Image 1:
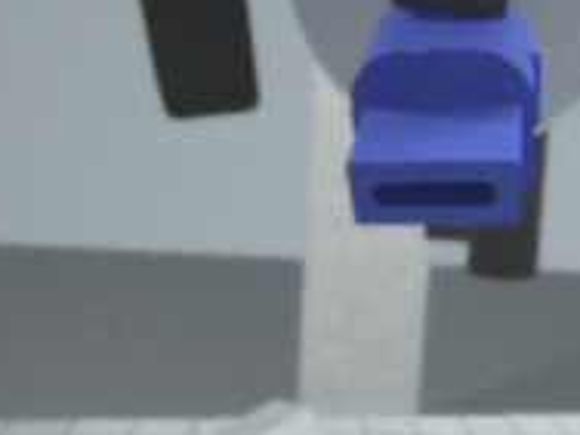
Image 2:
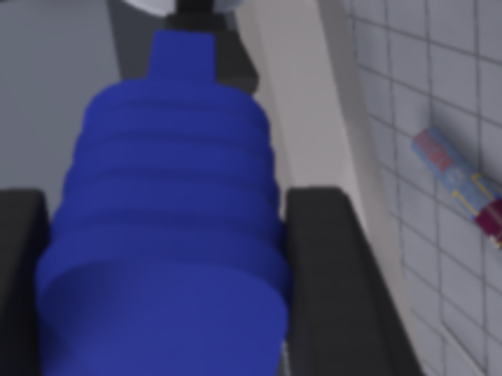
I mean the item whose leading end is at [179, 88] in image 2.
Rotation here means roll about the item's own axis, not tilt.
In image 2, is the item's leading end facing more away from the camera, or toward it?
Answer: Away

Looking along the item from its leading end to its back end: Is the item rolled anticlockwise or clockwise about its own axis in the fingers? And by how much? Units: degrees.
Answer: 6.2 deg anticlockwise
